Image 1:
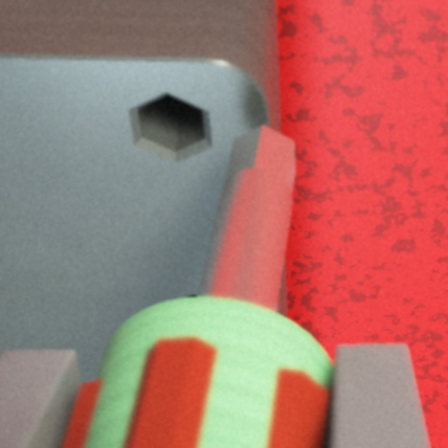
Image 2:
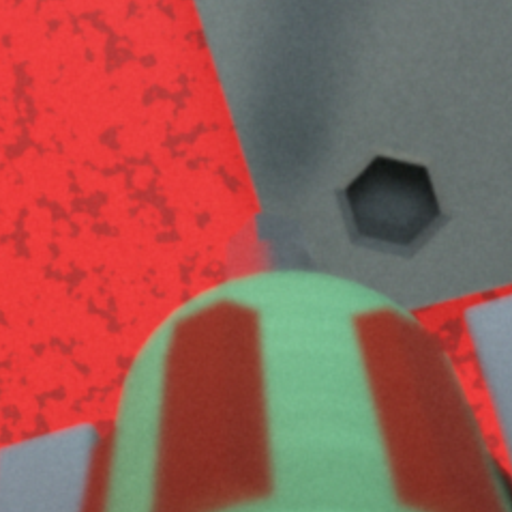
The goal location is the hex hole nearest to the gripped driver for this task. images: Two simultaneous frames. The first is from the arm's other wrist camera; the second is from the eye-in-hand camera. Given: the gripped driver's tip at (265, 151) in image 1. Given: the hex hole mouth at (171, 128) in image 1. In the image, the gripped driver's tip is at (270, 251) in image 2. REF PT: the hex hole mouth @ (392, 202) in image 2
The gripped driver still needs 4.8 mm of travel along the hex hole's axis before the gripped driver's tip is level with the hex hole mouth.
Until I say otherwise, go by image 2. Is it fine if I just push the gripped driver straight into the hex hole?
No. Tilt the gripped driver's rear end 6° to the left and 5° toward the top of the picture, pivoting on its tip. Twist it 2° clockwise, as seen from its rear end. Move the gripped driver 11.9 mm to the right and 4.5 mm toward the top of the picture. Then push it straight in.
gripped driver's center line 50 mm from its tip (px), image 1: (211, 437)
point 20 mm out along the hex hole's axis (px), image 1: (157, 236)
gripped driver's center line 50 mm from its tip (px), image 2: (296, 488)
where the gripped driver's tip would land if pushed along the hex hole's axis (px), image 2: (273, 241)
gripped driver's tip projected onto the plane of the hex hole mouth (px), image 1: (267, 127)
